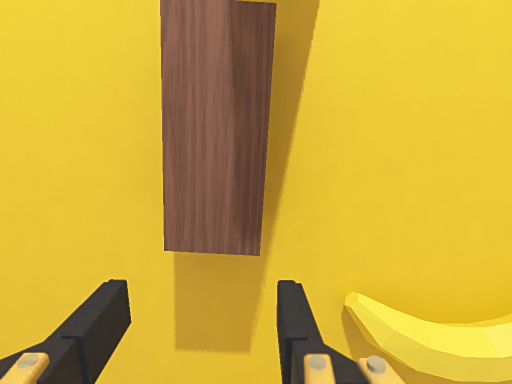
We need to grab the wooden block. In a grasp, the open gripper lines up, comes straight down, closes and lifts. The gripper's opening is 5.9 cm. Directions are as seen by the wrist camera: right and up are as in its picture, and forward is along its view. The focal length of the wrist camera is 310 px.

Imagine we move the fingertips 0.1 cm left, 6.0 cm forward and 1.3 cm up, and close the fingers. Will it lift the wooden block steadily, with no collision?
No
